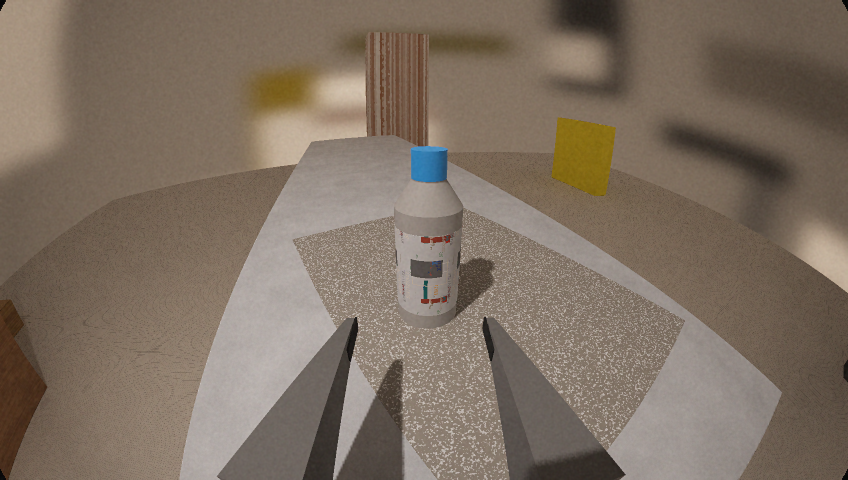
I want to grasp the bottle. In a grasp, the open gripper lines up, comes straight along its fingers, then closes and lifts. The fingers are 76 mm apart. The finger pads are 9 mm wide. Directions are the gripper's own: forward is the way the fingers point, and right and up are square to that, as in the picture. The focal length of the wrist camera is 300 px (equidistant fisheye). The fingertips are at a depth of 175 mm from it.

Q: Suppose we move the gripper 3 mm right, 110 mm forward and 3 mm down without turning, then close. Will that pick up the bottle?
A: Yes.

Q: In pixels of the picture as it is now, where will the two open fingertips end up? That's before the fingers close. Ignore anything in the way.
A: [382, 244] and [464, 244]

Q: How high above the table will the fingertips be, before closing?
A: 61 mm

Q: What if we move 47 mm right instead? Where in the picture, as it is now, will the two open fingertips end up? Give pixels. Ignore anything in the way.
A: [435, 323] and [552, 318]

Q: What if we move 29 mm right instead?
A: [404, 323] and [526, 320]

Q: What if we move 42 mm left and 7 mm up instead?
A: [291, 310] and [412, 315]

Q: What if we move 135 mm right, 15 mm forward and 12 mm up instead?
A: [564, 288] and [645, 281]
